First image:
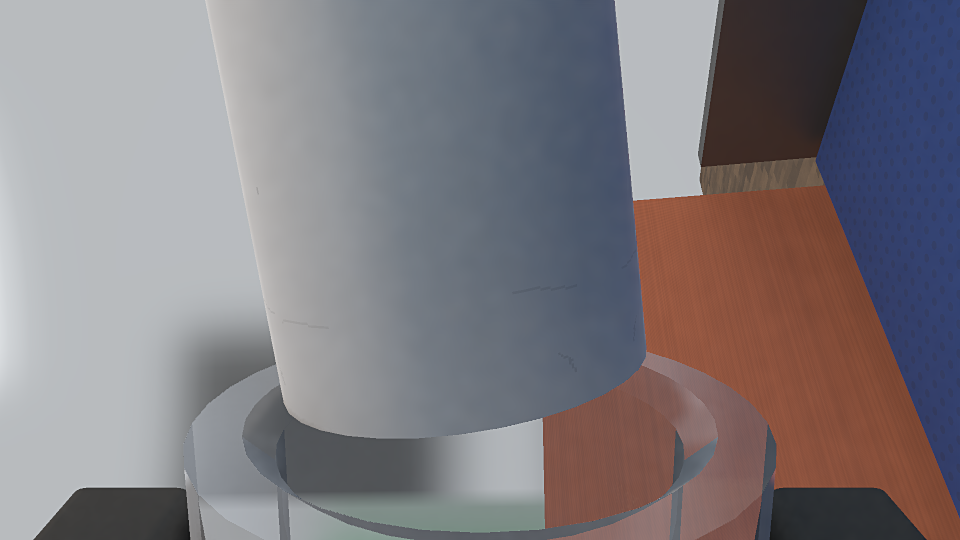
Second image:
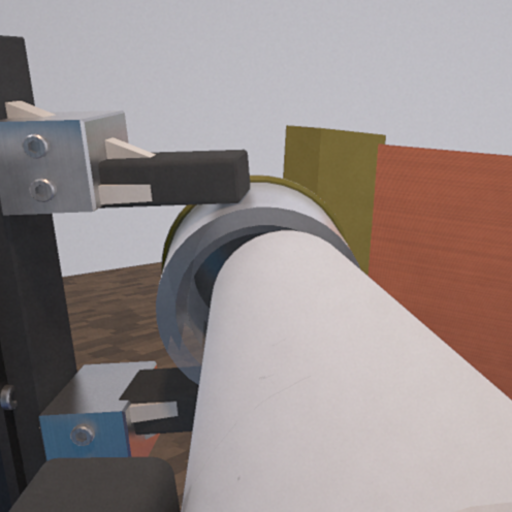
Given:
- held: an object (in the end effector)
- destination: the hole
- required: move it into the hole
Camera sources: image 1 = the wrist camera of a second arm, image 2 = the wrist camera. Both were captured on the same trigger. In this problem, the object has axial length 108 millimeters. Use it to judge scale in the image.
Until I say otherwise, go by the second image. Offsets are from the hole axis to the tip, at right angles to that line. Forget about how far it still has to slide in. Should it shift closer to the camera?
No

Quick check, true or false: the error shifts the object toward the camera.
True

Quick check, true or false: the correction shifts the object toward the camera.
False

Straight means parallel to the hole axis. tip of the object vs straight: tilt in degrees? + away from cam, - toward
+7°

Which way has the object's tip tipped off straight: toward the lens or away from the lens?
Away from the lens, by 7°.

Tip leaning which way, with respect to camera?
Away from the camera.

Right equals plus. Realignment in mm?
-4 mm

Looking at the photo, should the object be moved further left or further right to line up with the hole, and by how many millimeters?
Further left, 4 mm
